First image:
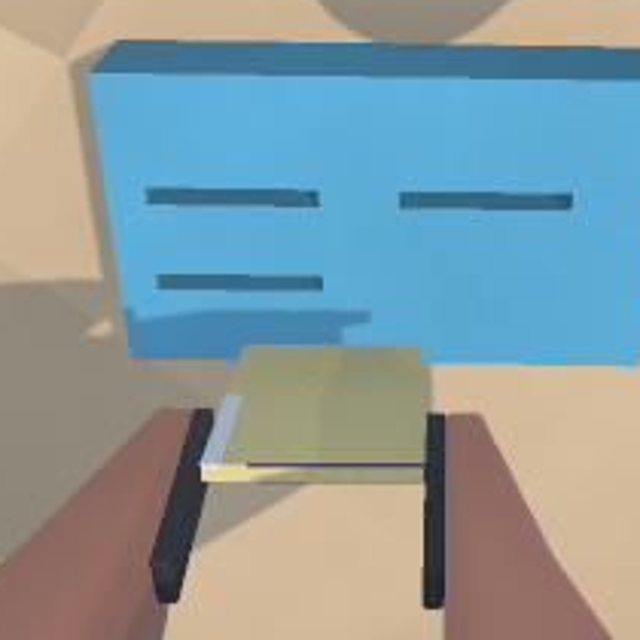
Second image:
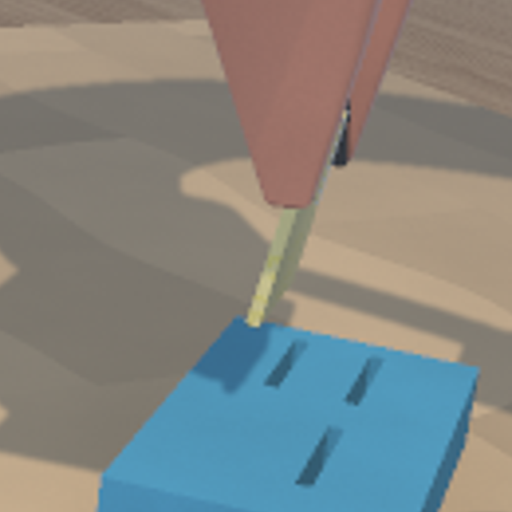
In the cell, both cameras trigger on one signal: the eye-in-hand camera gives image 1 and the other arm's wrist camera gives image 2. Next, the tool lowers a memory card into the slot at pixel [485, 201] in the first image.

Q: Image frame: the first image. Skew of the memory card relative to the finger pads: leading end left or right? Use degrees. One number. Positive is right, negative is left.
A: -2

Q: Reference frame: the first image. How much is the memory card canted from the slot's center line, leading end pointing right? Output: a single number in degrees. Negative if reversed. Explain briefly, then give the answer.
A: Leading end at (333, 351)
30 mm back along its center line: (314, 465)
If it were straight, that would be at (310, 504)
The difference has a component of 4.0 px right
At about 9.15 px/mm, that's 4.0 / 9.15 = 0.4 mm
Its tail end leans asin(0.4 / 30) = 1° that way, so its leading end points left
Answer: -1

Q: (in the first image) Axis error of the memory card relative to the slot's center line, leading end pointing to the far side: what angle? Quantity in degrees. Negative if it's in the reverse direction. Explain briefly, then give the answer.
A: If it were straight, the memory card would be seen about 34° from end-on
It's seen about 24° from end-on
Its tail end leans 34 - 24 = 10° to the near side, so its leading end points to the far side
Answer: 10

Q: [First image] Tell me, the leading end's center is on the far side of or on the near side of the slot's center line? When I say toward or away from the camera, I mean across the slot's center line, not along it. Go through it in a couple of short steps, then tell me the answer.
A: The first image: leading end at (333, 351), slot at (485, 201)
The second image: leading end at (269, 303), slot at (320, 455)
Let g be the gap along the axis, d the offset away from the first image's camera, and s the offset to the right in the first image
s ≈ -20.4 mm
In the first image it looks 18.0 mm out along the axis: 0.44 g + 0.89 d + 0.14 s = 18.0
In the second image it looks 23.4 mm out along the axis: 0.92 g + 0.07 d - 0.4 s = 23.4
Solving: g = 15.4 mm, d = 15.8 mm
Answer: far side

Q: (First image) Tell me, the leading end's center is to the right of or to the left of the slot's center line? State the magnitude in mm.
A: 20.4 mm left

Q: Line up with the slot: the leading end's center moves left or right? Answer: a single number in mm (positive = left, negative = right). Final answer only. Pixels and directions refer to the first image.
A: -20.4
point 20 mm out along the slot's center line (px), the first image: (493, 270)
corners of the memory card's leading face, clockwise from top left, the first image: (244, 344), (421, 344), (421, 358), (245, 358)
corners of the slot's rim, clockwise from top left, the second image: (329, 425), (345, 429), (311, 487), (294, 483)
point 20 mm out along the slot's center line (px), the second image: (339, 336)
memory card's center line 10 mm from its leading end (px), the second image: (287, 249)
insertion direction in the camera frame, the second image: [-0.10, 0.89, 0.44]
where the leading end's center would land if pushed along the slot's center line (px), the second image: (257, 389)
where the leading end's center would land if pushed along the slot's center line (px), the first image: (341, 293)

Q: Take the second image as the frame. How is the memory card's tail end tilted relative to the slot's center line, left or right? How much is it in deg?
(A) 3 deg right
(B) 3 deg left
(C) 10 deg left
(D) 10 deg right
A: D

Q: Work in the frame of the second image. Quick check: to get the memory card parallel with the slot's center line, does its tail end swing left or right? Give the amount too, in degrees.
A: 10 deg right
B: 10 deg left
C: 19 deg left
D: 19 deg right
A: B

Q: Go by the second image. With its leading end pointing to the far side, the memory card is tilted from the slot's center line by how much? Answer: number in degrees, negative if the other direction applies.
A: 3
